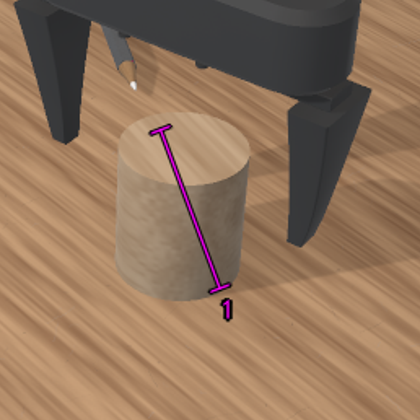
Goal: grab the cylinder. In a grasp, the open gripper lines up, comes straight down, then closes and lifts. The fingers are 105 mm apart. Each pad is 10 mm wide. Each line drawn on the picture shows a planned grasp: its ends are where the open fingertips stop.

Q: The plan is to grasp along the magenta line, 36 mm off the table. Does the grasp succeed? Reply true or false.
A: true
